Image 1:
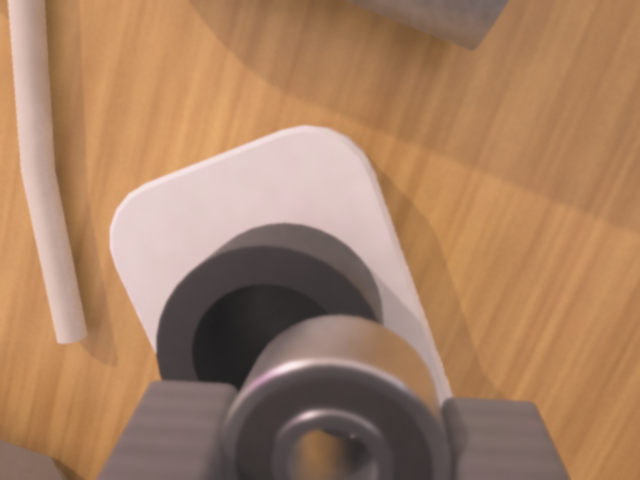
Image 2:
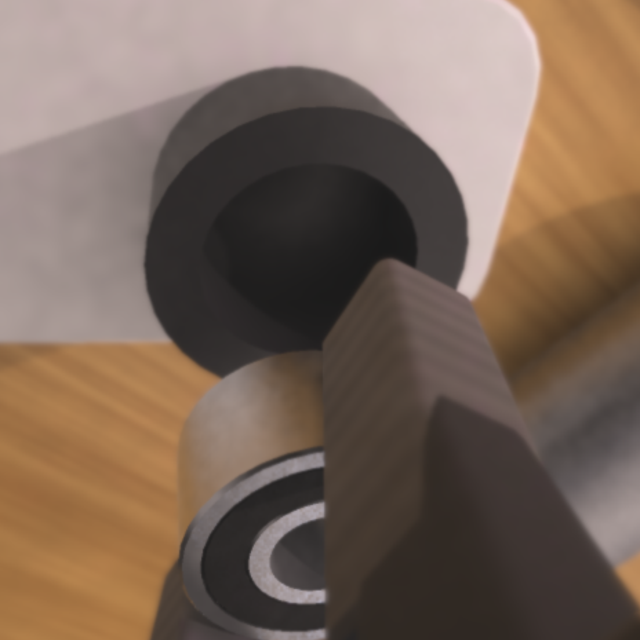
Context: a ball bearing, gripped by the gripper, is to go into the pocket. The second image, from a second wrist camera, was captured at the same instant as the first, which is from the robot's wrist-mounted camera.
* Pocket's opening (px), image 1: (268, 359)
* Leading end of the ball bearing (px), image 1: (341, 405)
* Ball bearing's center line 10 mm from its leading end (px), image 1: (332, 463)
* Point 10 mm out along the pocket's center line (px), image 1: (252, 396)
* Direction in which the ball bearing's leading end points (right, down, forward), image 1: [0.12, -0.21, 0.97]
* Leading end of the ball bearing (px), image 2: (297, 448)
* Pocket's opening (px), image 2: (310, 267)
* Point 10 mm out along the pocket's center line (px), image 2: (331, 324)
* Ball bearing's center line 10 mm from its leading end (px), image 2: (321, 547)
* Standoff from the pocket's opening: 13.5 mm
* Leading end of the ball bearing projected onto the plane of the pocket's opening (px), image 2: (277, 353)
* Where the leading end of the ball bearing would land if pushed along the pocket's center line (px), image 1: (346, 352)
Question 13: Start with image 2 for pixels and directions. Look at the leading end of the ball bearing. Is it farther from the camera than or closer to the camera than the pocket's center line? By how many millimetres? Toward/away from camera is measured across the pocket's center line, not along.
9.5 mm farther
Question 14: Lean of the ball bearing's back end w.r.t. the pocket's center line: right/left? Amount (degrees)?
1 degree right
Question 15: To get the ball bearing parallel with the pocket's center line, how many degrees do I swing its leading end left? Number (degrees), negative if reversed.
-1
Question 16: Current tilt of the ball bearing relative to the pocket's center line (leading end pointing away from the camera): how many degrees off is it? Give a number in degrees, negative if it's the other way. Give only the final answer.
1
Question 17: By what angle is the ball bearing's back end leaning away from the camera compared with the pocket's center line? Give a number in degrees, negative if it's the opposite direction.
-1
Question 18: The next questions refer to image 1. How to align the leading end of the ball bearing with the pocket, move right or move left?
Left
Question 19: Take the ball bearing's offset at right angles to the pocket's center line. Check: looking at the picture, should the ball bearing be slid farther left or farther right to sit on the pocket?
Farther left
